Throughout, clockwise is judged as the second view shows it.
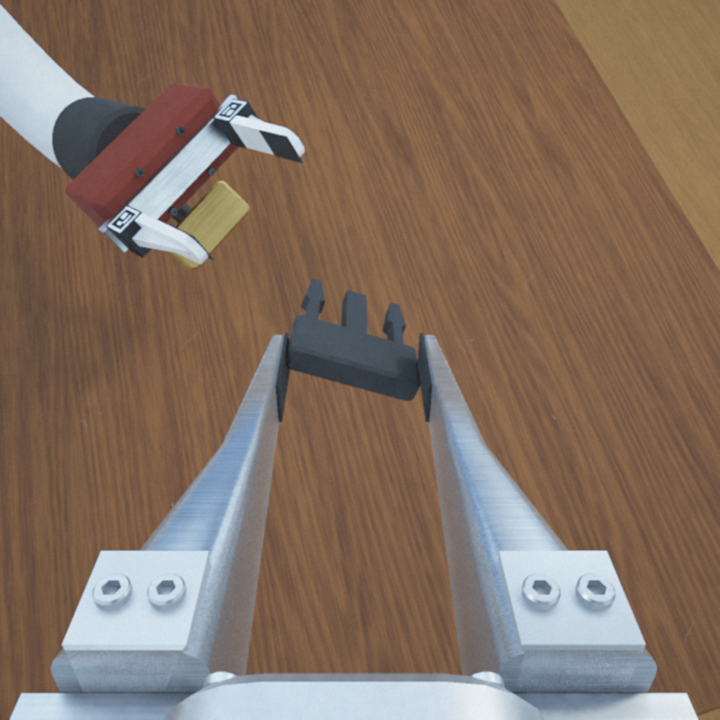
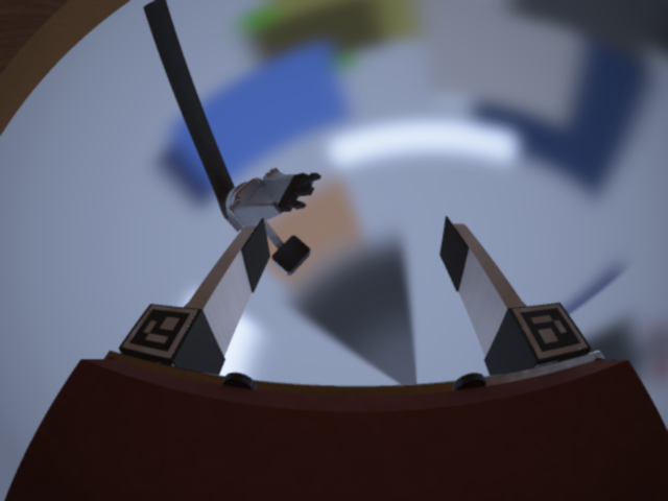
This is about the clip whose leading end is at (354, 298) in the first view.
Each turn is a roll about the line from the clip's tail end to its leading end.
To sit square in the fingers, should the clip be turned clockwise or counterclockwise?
clockwise
